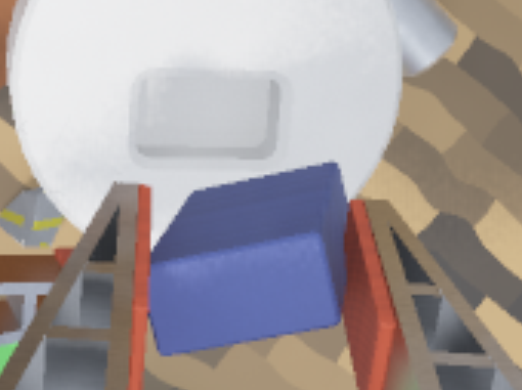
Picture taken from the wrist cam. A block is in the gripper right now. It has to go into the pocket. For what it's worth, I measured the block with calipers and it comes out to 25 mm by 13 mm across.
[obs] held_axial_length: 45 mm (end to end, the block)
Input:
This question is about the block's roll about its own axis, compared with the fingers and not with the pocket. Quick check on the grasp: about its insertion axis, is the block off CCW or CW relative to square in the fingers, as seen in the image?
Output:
CCW
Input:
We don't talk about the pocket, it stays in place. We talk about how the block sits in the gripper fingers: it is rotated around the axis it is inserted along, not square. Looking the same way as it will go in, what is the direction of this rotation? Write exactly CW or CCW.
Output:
CCW
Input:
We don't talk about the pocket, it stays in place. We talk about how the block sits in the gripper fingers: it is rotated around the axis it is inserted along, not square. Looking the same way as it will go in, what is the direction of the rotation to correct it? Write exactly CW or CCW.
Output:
CW
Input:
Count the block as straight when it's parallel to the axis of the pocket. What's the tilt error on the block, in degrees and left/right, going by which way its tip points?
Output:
19° right
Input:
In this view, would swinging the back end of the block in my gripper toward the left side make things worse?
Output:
Yes
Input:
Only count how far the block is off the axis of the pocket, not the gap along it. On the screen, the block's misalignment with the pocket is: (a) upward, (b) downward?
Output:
(b) downward
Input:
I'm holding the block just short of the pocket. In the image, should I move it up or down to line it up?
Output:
up
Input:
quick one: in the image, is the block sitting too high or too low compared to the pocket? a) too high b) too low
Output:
b
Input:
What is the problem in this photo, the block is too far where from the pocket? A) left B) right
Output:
B
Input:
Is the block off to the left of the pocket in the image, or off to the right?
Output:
It's off to the right.
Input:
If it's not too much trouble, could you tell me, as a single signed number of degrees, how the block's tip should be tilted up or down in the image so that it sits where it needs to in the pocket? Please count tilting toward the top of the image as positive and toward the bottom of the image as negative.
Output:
+2°
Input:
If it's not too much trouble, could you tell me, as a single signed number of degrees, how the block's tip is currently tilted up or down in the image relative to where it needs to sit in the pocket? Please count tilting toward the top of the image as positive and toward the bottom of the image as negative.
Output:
-2°
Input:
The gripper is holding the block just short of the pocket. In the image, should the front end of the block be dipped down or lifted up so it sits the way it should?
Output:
up
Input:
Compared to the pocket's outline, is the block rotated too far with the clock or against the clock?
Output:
against
